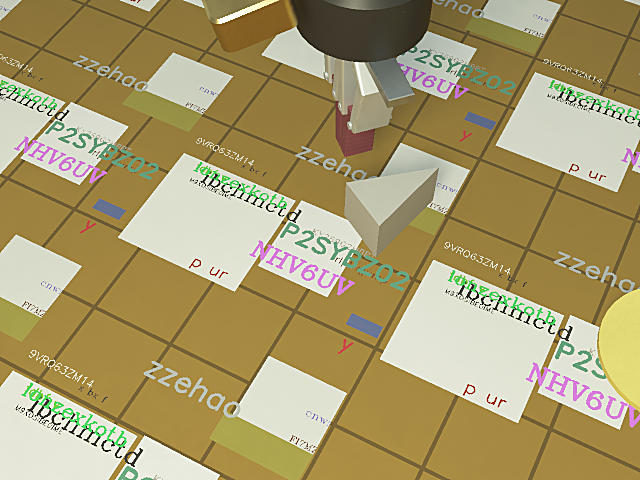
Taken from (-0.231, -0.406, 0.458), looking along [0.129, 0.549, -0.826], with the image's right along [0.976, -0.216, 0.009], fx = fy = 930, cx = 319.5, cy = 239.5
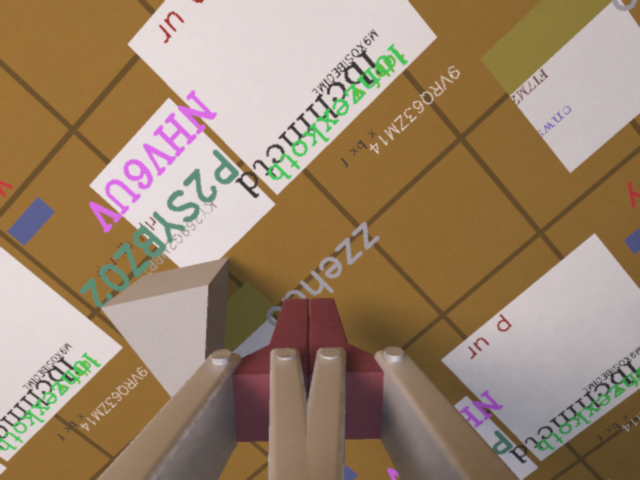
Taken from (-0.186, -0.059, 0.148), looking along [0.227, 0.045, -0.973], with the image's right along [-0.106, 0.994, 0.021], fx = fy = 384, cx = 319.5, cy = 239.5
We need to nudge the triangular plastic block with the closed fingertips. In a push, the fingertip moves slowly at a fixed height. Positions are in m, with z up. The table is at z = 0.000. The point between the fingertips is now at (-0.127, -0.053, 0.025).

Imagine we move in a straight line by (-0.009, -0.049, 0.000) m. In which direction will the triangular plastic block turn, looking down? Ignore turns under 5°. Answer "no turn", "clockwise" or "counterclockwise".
counterclockwise

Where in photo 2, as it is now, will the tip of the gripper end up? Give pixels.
(167, 283)

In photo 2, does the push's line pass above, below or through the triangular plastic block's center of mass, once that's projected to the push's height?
Above it

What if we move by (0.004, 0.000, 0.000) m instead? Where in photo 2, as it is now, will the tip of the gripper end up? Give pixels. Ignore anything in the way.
(308, 332)

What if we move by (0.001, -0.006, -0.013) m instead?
(294, 307)

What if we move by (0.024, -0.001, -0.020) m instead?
(301, 355)

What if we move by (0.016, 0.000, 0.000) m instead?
(305, 363)
